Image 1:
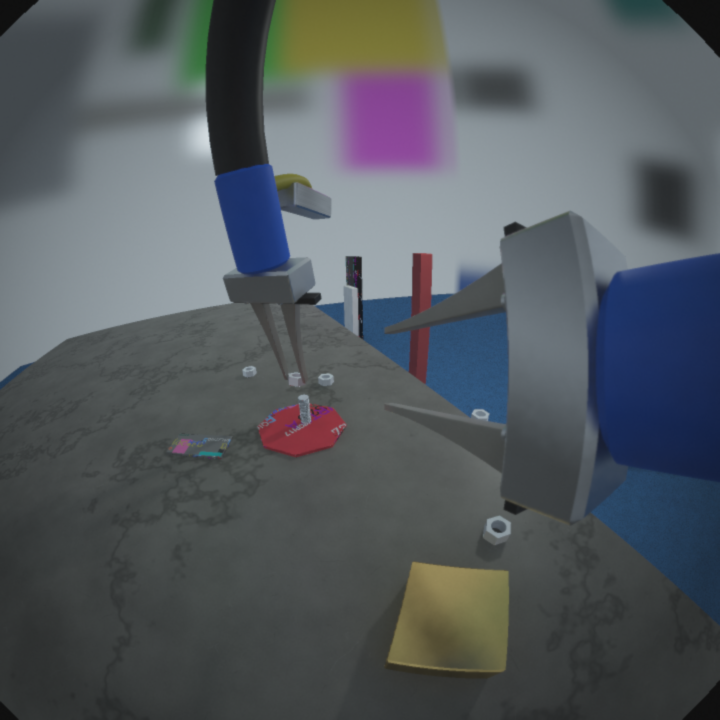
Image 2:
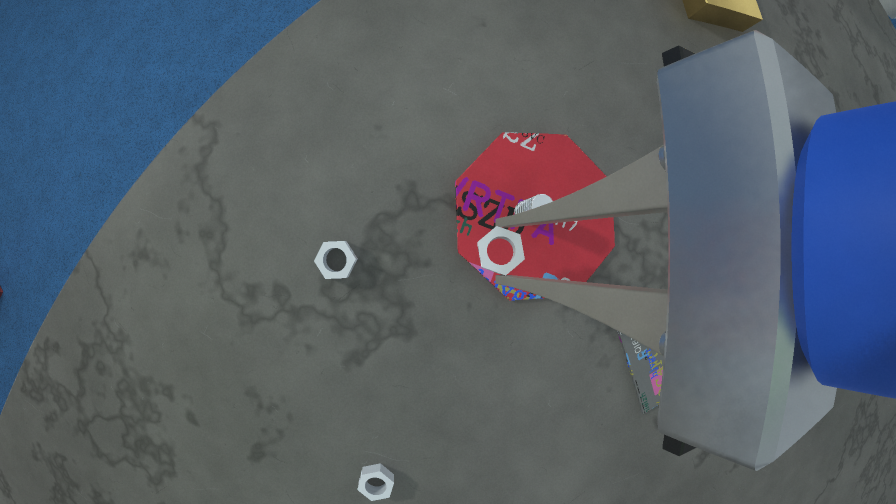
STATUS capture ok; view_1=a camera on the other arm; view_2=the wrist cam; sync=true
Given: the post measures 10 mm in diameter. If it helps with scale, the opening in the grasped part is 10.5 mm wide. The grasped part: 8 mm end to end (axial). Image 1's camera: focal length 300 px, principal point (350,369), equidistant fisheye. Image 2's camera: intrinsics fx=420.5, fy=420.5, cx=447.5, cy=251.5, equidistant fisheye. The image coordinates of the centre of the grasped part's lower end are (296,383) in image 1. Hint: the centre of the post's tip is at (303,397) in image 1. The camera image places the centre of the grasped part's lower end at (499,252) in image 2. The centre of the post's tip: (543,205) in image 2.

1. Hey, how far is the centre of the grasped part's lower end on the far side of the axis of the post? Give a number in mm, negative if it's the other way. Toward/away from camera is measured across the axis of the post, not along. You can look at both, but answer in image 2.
-21.8
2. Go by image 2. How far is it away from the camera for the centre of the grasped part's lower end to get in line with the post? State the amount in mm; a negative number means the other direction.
21.8
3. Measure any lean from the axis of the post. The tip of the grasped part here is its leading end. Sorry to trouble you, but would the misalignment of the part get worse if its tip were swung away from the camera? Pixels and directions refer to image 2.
Yes
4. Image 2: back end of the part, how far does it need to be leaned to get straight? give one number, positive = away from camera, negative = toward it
+8.9°
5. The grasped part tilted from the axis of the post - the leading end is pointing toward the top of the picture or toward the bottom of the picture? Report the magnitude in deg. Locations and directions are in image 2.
Down, 5.5°
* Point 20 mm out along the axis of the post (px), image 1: (301,377)
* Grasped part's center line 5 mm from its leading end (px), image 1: (296,378)
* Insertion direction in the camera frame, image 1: [0.03, 0.91, 0.41]
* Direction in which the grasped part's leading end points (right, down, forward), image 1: [-0.10, 0.95, 0.28]
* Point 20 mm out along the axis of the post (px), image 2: (561,199)
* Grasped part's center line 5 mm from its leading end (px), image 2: (500,251)
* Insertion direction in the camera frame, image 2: [-0.11, 0.00, 0.99]
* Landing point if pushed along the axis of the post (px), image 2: (498,252)
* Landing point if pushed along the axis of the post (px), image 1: (296,385)
